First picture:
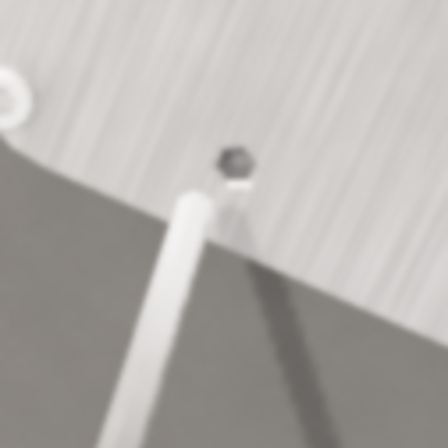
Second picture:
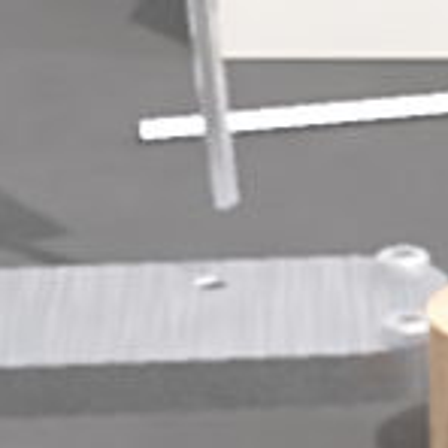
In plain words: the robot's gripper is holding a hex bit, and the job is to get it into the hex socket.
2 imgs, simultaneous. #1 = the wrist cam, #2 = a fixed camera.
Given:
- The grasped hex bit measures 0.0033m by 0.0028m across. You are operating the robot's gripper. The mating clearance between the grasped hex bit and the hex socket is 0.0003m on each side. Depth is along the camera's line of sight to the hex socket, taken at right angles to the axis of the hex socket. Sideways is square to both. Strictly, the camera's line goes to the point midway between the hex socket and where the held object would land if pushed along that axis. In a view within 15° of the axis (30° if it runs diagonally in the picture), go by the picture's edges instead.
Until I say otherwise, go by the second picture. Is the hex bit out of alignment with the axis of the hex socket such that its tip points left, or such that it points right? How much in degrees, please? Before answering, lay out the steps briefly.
Tip at (224, 204)
20 mm back along its center line: (205, 37)
If it were straight, that would be at (215, 35)
The difference has a component of 9.6 px left
At about 8.76 px/mm, that's 9.6 / 8.76 = 1.1 mm
Its back end leans asin(1.1 / 20) = 3° that way, so its tip points right
So: right, 3 deg
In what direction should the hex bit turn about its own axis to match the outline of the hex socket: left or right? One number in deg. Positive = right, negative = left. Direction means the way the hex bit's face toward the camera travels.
-21
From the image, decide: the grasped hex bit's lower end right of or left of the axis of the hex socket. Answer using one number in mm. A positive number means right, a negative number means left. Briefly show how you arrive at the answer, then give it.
Tip at (224, 204), hex socket at (212, 283)
Gap along the axis ≈ 9.6 mm
Pushed straight in, it lands at (228, 282)
Its miss has a component of 16.0 px right
Scale that way ≈ 8.46 px/mm
Offset = 16.0 / 8.46 = 1.9 mm
So: 1.9
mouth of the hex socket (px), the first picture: (235, 166)
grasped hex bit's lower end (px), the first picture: (195, 206)
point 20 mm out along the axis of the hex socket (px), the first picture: (191, 271)
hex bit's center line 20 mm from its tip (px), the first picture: (160, 320)
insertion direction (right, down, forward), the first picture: [0.16, -0.30, 0.94]
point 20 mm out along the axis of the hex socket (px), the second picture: (203, 118)
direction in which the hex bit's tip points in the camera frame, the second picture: [0.08, 0.88, 0.47]
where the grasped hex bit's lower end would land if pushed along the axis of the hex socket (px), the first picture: (216, 158)
